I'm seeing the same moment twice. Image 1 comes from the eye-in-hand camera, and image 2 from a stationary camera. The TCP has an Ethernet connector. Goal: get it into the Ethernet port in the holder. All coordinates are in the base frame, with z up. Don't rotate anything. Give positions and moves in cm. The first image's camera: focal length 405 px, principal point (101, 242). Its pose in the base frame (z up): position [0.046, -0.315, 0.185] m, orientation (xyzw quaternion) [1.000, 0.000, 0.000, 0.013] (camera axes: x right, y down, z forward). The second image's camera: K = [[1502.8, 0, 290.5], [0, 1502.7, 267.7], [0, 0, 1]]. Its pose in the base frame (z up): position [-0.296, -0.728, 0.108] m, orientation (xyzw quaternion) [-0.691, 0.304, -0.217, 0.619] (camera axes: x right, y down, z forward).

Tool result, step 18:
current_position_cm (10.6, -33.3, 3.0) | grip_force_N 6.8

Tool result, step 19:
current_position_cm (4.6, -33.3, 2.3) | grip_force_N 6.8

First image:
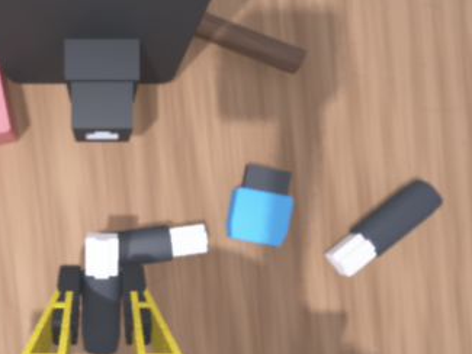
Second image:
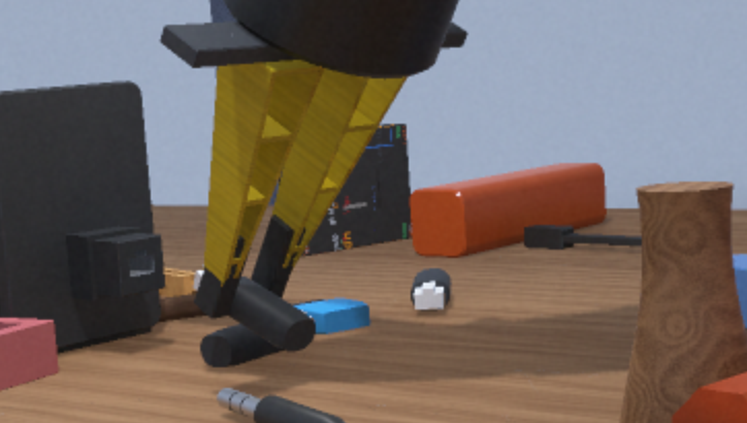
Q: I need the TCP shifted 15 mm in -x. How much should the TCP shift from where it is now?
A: (-1.5, 0.0, 0.0)

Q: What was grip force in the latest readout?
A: 6.8 N

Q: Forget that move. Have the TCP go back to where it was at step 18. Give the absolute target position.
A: (10.6, -33.3, 3.0)

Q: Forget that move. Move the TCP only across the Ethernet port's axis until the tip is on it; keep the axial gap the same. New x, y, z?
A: (4.6, -33.3, 2.5)
